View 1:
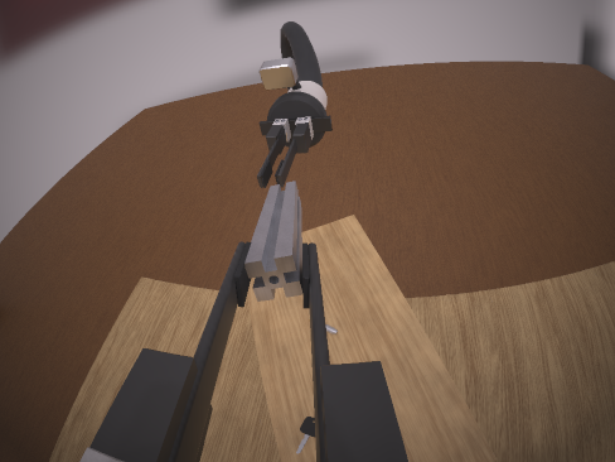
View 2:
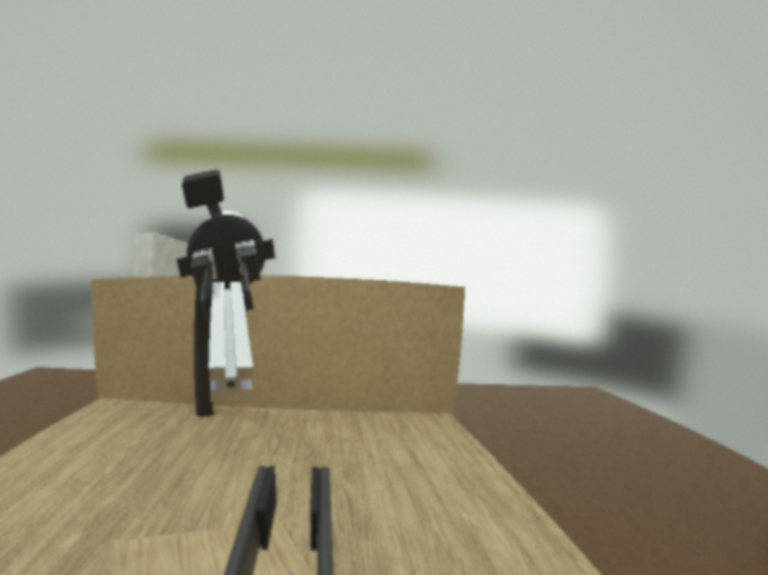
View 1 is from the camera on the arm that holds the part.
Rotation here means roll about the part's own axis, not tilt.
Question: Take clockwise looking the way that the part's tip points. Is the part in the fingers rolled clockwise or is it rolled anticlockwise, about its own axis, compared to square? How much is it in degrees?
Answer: anticlockwise, 13°
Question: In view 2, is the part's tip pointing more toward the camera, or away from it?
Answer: toward
